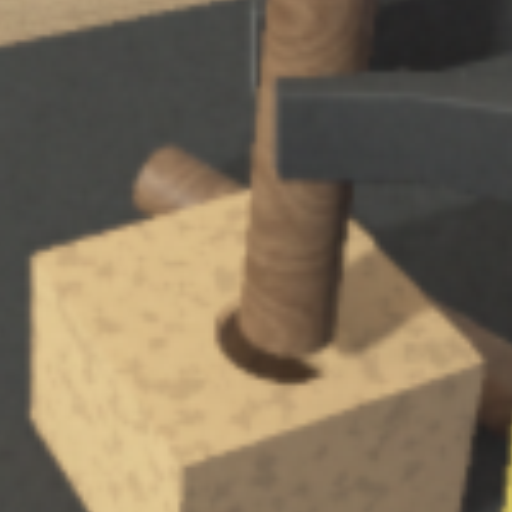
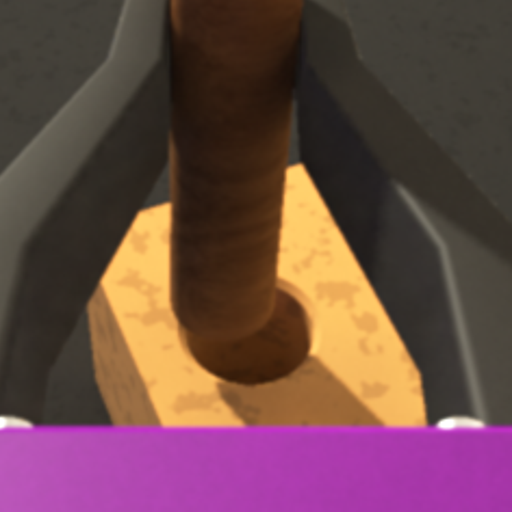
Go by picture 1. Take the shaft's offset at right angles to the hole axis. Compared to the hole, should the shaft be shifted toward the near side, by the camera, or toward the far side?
Toward the far side, 4 mm.
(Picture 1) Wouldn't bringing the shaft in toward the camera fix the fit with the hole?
No
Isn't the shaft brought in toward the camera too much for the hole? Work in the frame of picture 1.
Yes
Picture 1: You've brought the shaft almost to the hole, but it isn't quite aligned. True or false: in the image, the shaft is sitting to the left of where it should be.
False
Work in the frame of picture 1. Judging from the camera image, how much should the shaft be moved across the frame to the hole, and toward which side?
1 mm toward the left
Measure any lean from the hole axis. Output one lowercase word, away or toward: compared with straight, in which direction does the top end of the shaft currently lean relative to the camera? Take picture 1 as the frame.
away
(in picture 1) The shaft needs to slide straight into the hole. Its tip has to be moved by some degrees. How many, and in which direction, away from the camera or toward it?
2.3 degrees, away from the camera.
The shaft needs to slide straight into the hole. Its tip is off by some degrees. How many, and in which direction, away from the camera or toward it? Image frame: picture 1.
2.3 degrees, toward the camera.
